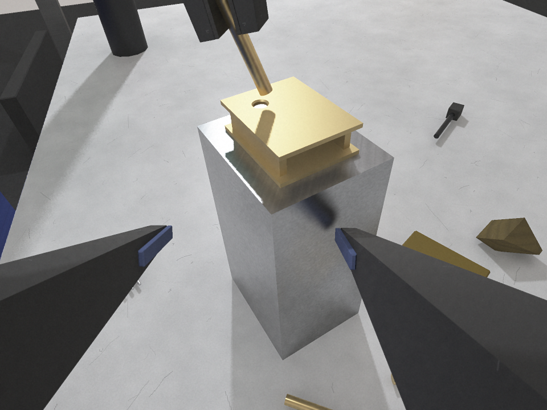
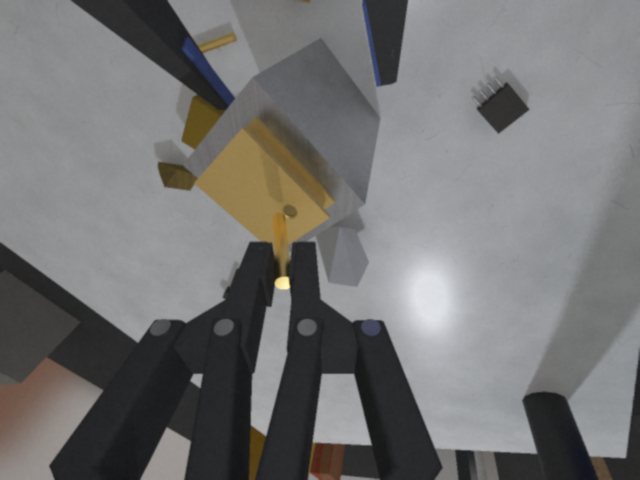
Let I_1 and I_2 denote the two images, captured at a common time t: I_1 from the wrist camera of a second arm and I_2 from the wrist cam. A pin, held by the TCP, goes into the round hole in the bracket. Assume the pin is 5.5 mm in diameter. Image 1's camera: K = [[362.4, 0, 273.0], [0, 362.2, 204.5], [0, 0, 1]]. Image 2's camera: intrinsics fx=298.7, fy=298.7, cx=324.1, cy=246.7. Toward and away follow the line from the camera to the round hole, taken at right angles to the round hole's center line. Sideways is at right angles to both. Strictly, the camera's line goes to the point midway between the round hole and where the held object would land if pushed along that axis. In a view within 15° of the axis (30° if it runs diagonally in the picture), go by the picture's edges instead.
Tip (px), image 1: (266, 91)
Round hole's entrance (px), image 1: (260, 103)
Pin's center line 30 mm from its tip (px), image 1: (230, 14)
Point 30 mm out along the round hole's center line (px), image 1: (253, 25)
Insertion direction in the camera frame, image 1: [0.05, 0.71, 0.70]
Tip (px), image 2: (279, 218)
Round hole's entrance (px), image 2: (289, 211)
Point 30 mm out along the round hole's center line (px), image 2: (264, 259)
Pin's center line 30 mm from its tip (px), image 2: (282, 268)
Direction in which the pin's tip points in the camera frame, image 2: [-0.16, -0.63, 0.76]
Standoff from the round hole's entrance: 5.2 mm
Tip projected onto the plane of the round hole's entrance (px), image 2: (282, 211)
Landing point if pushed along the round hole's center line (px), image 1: (267, 104)

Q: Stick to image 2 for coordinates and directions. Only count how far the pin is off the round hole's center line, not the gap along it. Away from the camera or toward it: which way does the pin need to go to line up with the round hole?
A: toward

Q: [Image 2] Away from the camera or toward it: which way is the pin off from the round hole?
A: away

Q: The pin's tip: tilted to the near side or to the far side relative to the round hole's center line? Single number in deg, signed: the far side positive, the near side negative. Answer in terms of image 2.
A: +11

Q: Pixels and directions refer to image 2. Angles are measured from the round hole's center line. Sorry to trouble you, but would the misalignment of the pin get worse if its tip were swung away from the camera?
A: Yes

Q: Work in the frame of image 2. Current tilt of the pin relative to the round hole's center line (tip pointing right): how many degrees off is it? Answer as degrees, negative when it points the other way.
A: -17

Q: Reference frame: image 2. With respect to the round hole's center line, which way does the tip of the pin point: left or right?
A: Left

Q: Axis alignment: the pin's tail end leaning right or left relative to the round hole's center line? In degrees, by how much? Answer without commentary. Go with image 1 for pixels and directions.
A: Left, 20°

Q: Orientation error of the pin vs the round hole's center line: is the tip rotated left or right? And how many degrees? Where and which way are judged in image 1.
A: Right, 20°
